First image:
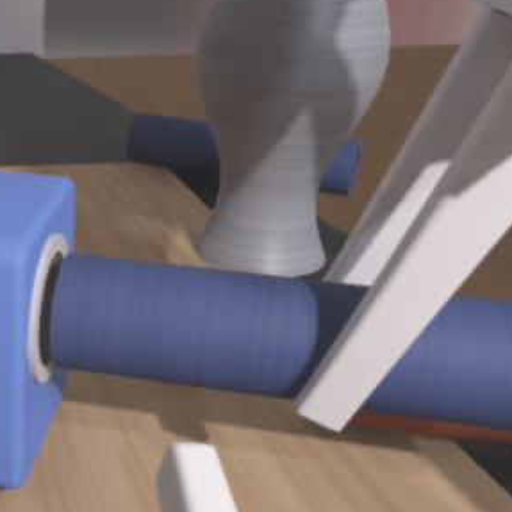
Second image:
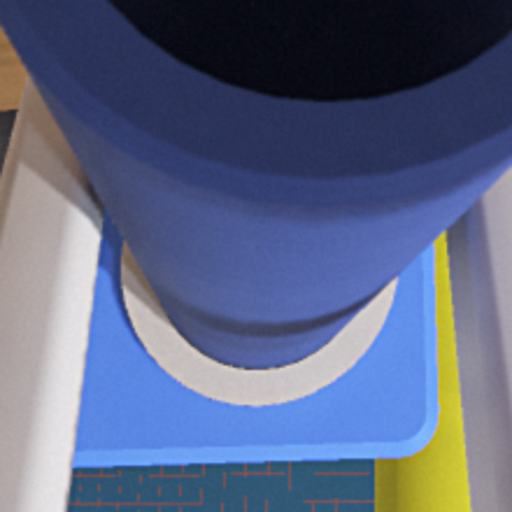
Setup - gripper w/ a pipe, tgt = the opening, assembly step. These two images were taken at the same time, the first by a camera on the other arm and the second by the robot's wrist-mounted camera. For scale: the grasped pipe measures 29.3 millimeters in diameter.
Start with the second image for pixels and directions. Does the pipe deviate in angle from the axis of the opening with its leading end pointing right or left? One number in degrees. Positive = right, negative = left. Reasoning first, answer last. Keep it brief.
Leading end at [263, 253]
50 mm back along its center line: [273, 184]
If it were straight, that would be at [274, 184]
The difference has a component of 0.3 px left
At about 10.17 px/mm, that's 0.3 / 10.17 = 0.0 mm
Its rear end leans asin(0.0 / 50) = 0° that way
Answer: 0
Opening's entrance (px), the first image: [52, 309]
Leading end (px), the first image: [63, 310]
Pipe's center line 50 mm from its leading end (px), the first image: [264, 335]
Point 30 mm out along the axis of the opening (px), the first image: [170, 323]
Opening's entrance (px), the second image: [262, 255]
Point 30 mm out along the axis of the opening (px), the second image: [267, 220]
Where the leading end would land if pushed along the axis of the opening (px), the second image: [262, 255]
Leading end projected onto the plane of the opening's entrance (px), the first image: [52, 308]
